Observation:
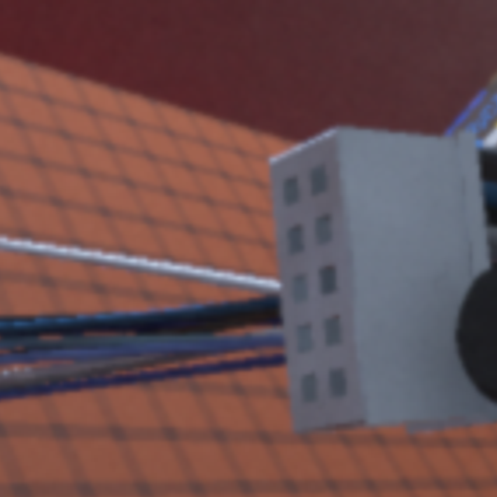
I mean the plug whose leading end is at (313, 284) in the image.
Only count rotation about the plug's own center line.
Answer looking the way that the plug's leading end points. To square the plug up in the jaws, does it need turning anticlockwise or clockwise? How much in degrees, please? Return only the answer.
Anticlockwise, 24°
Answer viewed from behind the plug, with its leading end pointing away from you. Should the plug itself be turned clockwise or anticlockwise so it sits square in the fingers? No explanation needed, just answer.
Anticlockwise
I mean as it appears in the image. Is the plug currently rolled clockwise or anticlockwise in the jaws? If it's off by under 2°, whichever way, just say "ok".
Anticlockwise
